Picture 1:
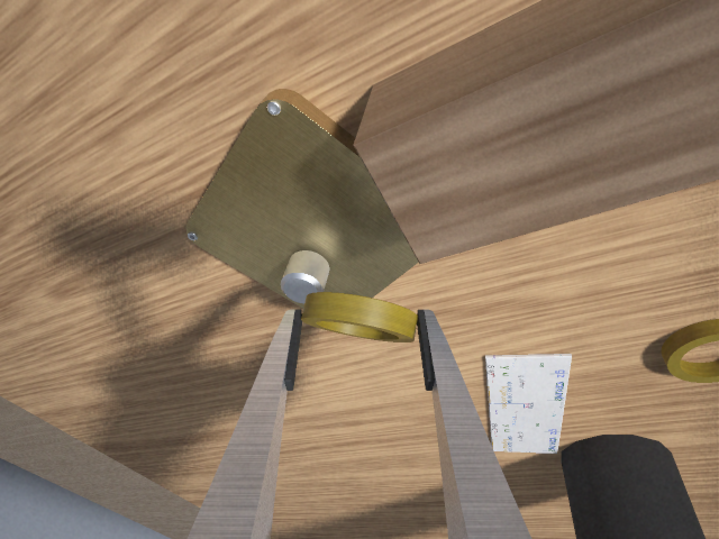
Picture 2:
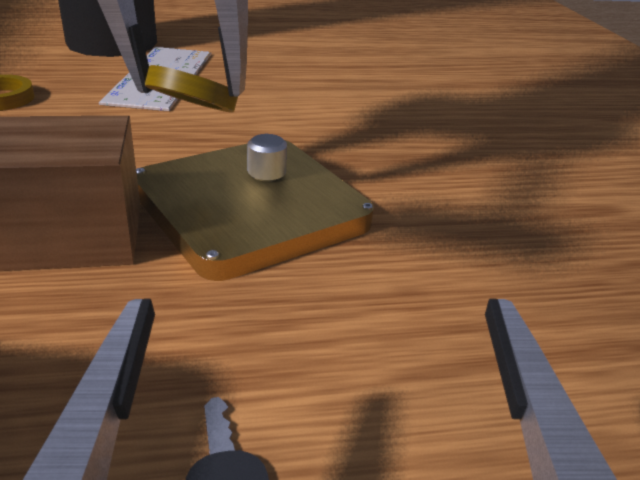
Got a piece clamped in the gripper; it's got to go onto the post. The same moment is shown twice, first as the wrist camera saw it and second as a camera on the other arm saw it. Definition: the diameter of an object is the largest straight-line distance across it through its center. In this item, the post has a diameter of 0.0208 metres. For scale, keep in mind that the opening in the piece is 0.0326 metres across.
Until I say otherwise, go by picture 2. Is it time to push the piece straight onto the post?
No. Swing the piece's rear end 16° to the left and 27° toward the viewer, pivoting on its leading end. Move the piece 38.3 mm to the right and 4.4 mm away from the viewer. Then slide it straight on.
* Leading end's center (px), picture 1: [361, 307]
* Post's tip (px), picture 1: [300, 291]
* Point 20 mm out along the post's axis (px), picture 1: [289, 323]
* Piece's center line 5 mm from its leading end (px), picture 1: [359, 319]
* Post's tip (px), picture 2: [267, 140]
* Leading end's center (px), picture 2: [190, 99]
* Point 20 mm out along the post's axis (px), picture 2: [268, 104]
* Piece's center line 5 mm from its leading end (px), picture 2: [192, 89]
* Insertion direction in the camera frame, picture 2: [-0.06, 0.83, 0.56]
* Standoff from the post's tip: 24.0 mm
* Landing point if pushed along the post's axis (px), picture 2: [192, 144]
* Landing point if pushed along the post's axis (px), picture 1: [369, 266]
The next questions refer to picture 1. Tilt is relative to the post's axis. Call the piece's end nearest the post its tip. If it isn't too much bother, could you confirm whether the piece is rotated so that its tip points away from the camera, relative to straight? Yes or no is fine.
No
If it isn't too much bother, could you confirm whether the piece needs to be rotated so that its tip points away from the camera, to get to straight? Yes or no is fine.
Yes
